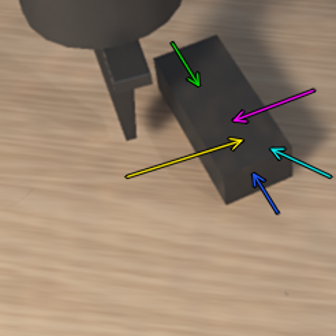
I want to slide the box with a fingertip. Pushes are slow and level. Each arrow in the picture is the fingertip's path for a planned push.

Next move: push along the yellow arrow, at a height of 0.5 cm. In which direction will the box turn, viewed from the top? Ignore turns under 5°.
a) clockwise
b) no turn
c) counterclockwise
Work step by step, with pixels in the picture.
The push goes from (126, 176) to (241, 140).
In the picture, it goes mostly right.
The center of mass is at (221, 116). Projected to the push's height, it's at (222, 123).
The push's line passes below the center of mass.
Pushing right, below the center of mass, turns it counterclockwise.
Answer: c
